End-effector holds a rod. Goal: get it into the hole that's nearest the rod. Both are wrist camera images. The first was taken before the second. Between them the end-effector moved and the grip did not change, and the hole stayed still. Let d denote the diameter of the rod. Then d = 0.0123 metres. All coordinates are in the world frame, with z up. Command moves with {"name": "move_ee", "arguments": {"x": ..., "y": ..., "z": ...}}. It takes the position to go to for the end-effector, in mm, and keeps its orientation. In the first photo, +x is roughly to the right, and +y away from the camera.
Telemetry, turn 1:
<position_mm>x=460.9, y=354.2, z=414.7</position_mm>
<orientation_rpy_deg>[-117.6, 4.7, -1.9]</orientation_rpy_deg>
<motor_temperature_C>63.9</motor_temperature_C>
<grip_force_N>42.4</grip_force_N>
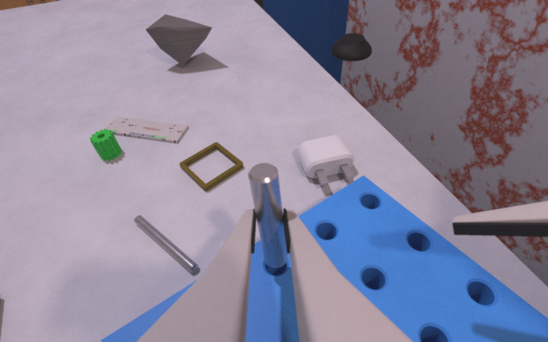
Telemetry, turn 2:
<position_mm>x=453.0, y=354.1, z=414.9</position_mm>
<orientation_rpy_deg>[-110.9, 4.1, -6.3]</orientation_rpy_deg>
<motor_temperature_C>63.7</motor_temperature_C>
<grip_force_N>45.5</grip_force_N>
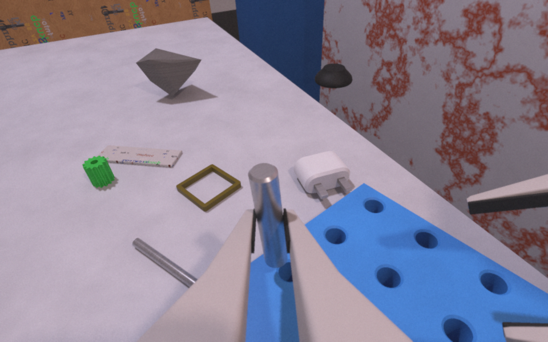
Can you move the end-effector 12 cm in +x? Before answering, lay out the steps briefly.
Now at x=453.0, y=354.1, z=414.9
Move by x=120.0, y=0.0, z=0.0
x: 453.0 + 120.0 = 573.0
y: 354.1 + 0.0 = 354.1
z: 414.9 + 0.0 = 414.9
Final answer: {"name": "move_ee", "arguments": {"x": 573.0, "y": 354.1, "z": 414.9}}
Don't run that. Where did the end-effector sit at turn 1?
x=460.9, y=354.2, z=414.7
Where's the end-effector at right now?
x=453.0, y=354.1, z=414.9
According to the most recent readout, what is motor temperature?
63.7 C
